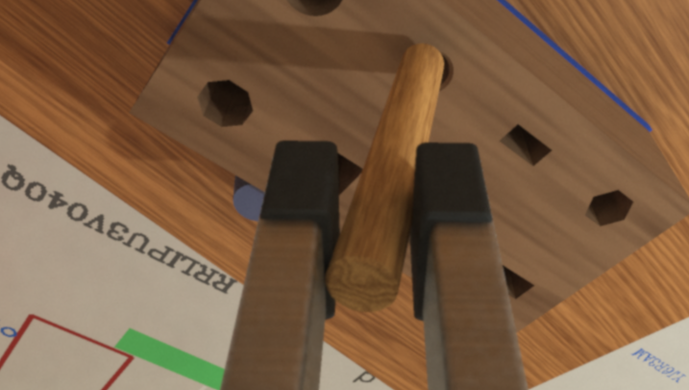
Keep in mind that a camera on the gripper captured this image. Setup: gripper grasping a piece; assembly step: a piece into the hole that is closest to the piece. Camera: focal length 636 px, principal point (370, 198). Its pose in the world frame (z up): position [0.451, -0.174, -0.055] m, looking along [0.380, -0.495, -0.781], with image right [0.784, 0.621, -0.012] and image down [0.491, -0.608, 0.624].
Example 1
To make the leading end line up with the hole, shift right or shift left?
right

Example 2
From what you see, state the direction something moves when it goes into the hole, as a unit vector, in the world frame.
[0.00, 0.00, -1.00]

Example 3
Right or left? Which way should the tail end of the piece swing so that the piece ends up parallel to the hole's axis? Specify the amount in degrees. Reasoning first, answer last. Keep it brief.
Leading end at (422, 63)
50 mm back along its center line: (395, 160)
If it were straight, that would be at (435, 177)
The difference has a component of 37.0 px left
At about 5.06 px/mm, that's 37.0 / 5.06 = 7.3 mm
Its tail end leans asin(7.3 / 50) = 8° that way, so its leading end points right
Answer: 8° right

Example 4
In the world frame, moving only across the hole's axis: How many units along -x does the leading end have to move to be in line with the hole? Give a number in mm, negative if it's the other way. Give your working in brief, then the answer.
Move right ≈ 1.3 mm, along [0.67, 0.74, 0.00]
Move to the far side ≈ 5.1 mm, along [0.74, -0.67, 0.00]
x: 1.3 × 0.67 + 5.1 × 0.74 = 4.6 mm
Answer: -4.6

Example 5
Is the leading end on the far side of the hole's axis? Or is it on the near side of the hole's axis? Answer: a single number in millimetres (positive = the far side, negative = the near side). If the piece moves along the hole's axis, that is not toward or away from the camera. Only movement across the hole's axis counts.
-5.1

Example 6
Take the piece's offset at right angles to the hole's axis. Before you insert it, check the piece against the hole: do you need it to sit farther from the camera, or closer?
Farther

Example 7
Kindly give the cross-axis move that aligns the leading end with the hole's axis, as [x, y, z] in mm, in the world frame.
[4.7, -2.5, 0.0]

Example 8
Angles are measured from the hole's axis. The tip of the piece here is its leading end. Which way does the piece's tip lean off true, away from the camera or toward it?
Away

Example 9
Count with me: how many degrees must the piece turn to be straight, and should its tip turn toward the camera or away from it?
6 degrees, toward the camera.

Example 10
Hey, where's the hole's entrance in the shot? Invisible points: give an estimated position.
(428, 72)

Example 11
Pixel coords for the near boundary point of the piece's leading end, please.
(420, 44)

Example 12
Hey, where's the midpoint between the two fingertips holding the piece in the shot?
(375, 196)

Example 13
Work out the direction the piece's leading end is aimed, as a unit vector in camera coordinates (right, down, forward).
[0.17, -0.56, 0.81]

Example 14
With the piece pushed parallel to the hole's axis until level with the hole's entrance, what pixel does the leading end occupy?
(421, 55)
